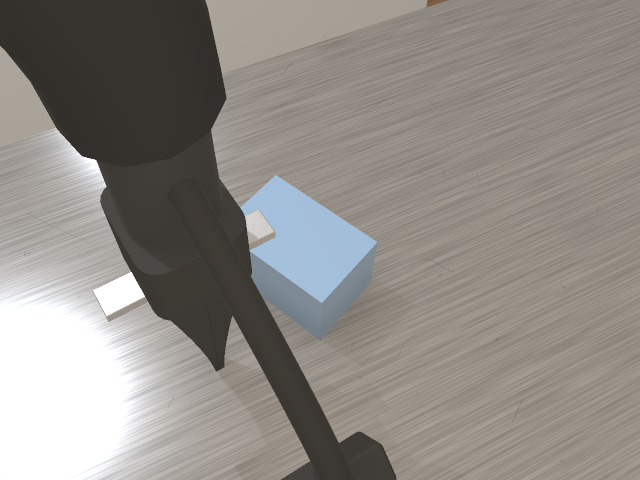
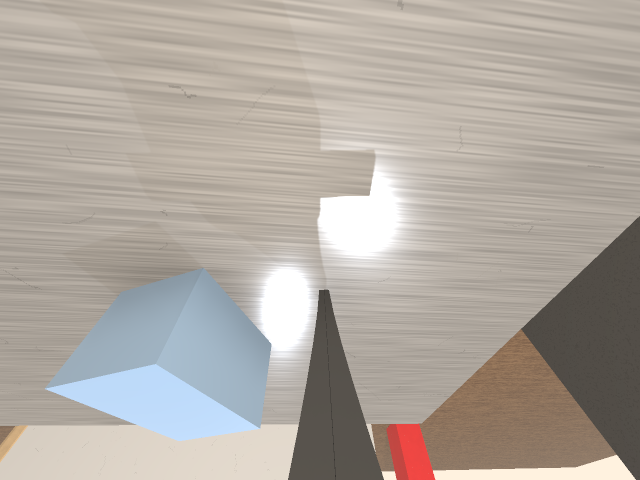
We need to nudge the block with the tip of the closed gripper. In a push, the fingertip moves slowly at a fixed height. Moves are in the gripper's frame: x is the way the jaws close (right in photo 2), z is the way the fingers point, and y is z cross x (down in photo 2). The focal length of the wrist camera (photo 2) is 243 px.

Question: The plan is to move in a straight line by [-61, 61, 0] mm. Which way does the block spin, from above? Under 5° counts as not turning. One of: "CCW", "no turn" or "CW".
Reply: CW
